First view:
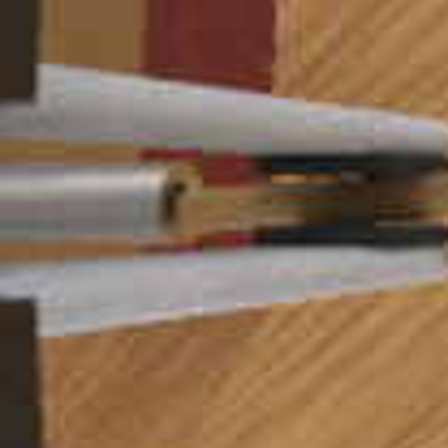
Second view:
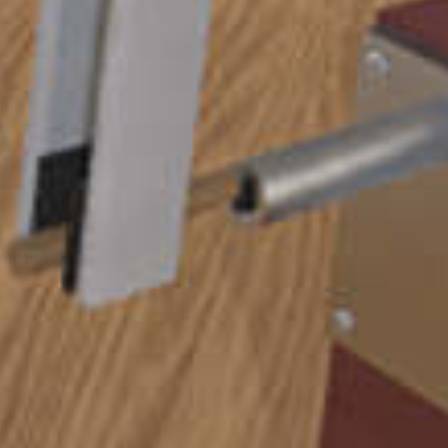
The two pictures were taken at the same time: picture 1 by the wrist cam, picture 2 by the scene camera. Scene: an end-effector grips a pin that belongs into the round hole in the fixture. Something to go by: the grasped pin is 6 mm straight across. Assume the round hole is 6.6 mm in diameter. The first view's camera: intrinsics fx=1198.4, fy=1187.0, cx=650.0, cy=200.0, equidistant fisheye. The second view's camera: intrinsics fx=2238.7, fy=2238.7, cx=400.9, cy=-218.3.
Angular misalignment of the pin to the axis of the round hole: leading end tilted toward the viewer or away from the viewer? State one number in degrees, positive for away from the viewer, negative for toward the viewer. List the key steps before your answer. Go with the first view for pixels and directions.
Leading end at (187, 211)
30 mm back along its center line: (372, 200)
If it were straight, that would be at (373, 212)
The difference has a component of 1.1 px toward the viewer
At about 3.43 px/mm, that's 1.1 / 3.43 = 0.3 mm
Its rear end leans asin(0.3 / 30) = 1° that way, so its leading end points away from the viewer
So: 1

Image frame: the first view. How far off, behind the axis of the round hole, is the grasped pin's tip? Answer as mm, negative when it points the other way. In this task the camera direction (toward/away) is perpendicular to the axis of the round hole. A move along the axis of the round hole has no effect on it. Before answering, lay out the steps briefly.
The first view: leading end at (187, 211), round hole at (183, 203)
The second view: leading end at (227, 184), round hole at (242, 197)
Let g be the gap along the axis, d the offset away from the first view's camera, and s the offset downward in the first view
s ≈ 1.1 mm
In the first view it looks 0.6 mm out along the axis: 0.81 g + 0.59 d = 0.6
In the second view it looks -2.9 mm across the axis (down is positive): 0.8 d - 0.59 s = -2.9
Solving: g = 2.8 mm, d = -2.8 mm
So: -2.8

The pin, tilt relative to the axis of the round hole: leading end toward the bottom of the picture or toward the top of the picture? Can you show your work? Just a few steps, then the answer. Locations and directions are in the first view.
Leading end at (187, 211)
30 mm back along its center line: (372, 200)
If it were straight, that would be at (373, 212)
The difference has a component of 12.2 px toward the top of the picture
At about 7.6 px/mm, that's 12.2 / 7.6 = 1.6 mm
Its rear end leans asin(1.6 / 30) = 3° that way, so its leading end points toward the bottom of the picture
So: Down

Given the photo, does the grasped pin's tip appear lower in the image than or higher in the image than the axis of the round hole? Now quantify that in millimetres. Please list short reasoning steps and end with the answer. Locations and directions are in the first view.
Leading end at (187, 211), round hole at (183, 203)
Gap along the axis ≈ 2.8 mm
Pushed straight in, it lands at (172, 211)
Its miss has a component of 7.8 px toward the bottom of the picture
Scale that way ≈ 6.91 px/mm
Offset = 7.8 / 6.91 = 1.1 mm
So: 1.1 mm lower
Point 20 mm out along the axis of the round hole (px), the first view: (300, 203)
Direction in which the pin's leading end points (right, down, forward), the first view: [-0.97, 0.05, 0.24]
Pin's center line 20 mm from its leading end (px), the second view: (142, 215)
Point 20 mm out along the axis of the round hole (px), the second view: (153, 227)
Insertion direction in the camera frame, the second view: [0.69, -0.12, 0.72]
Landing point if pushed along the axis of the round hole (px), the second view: (239, 180)

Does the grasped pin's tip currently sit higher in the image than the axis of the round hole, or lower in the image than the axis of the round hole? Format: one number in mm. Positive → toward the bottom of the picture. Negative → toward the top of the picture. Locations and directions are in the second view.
-2.9
